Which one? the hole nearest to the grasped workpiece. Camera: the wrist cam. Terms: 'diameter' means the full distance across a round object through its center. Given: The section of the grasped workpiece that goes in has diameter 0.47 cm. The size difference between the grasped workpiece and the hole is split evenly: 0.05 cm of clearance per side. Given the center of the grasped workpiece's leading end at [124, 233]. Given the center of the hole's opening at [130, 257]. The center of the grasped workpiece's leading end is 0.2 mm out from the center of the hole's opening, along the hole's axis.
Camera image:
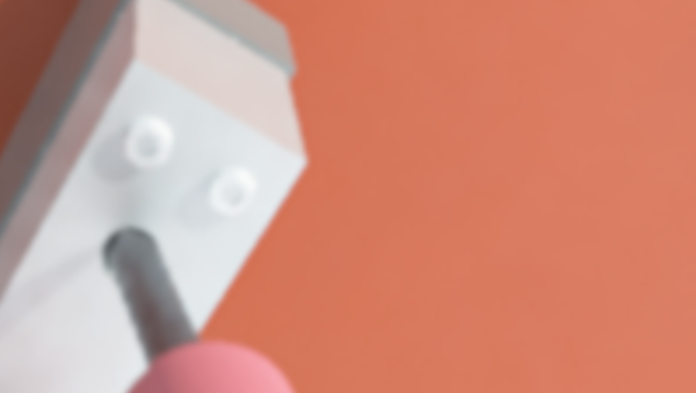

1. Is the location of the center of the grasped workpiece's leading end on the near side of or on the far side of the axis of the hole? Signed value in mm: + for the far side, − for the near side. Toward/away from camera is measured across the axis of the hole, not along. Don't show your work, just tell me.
-2.3
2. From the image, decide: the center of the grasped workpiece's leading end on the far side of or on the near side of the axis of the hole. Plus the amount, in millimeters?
Near side, 2.3 mm
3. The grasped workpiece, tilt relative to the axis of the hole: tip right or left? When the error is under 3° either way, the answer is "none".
Left
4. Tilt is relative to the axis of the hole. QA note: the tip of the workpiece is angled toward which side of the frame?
Left
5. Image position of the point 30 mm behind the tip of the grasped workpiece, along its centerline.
[180, 369]
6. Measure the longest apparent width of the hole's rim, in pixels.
63 px
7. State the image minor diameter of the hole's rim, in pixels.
61 px
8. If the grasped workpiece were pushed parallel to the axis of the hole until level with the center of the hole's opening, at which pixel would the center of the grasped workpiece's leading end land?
[124, 232]
